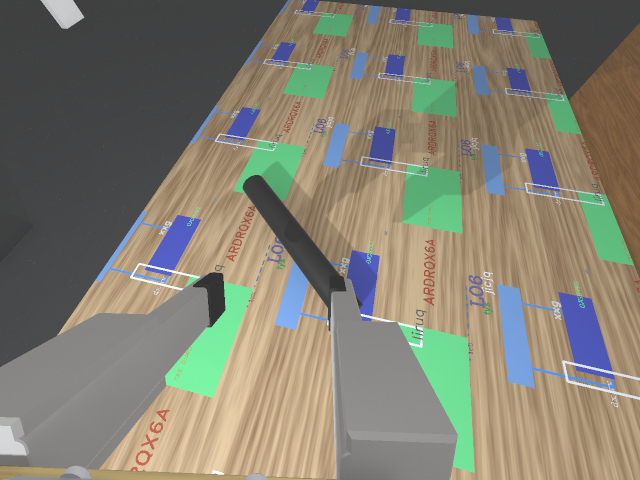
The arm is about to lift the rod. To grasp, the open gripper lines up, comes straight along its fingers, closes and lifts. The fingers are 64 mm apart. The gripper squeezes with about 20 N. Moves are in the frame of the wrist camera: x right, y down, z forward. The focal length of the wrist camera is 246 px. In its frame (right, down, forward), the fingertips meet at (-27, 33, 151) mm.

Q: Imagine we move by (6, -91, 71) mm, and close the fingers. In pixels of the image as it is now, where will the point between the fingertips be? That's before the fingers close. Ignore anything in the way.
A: (297, 176)

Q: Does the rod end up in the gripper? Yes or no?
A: No
